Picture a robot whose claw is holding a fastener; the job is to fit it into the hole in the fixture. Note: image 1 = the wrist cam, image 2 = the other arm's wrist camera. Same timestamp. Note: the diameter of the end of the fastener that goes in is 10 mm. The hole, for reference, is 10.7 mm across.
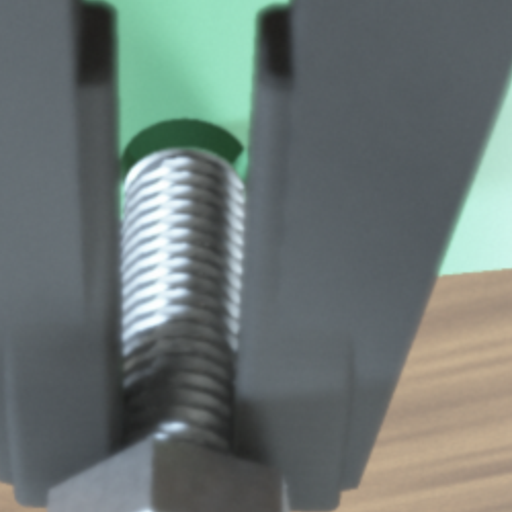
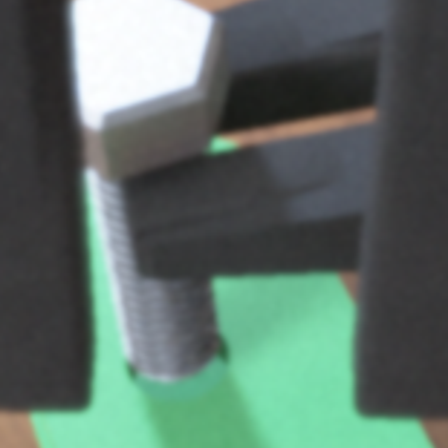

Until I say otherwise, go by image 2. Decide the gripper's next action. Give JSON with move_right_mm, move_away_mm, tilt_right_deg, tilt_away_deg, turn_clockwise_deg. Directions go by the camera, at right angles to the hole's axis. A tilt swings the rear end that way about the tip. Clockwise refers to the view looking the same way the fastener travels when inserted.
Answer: {"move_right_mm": 0.2, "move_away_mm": 0.0, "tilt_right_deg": 0, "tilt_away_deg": 0, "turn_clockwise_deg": 0}
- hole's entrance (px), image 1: [185, 170]
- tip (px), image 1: [184, 191]
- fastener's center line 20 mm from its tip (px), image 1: [179, 375]
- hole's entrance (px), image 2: [177, 358]
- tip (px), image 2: [173, 345]
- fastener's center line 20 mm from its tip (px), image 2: [150, 211]
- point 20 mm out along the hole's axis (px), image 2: [155, 228]
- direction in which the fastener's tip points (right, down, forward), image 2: [0.07, 0.61, 0.79]
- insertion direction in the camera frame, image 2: [0.07, 0.61, 0.79]
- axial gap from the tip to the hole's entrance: 2.3 mm
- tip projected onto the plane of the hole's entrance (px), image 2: [175, 359]
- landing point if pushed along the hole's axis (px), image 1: [184, 172]
